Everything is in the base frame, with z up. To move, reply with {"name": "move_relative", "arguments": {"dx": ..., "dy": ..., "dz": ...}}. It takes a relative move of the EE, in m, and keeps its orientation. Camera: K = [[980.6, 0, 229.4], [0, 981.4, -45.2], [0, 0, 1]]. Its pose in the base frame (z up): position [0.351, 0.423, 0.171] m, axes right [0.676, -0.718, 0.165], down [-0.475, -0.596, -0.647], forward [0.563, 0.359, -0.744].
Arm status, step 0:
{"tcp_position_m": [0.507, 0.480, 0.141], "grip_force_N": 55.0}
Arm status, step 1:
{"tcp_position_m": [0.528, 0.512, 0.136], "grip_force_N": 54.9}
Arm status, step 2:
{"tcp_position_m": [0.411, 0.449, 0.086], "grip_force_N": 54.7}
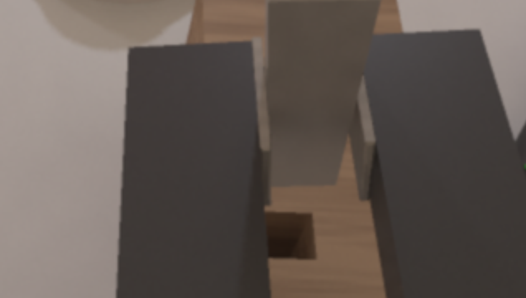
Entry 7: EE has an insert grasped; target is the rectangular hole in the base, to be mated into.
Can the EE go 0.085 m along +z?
{"name": "move_relative", "arguments": {"dx": 0.000, "dy": 0.000, "dz": 0.085}}
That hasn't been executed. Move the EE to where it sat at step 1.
{"name": "move_relative", "arguments": {"dx": 0.117, "dy": 0.063, "dz": 0.050}}
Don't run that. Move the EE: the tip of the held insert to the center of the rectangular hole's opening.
{"name": "move_relative", "arguments": {"dx": 0.003, "dy": -0.001, "dz": -0.023}}
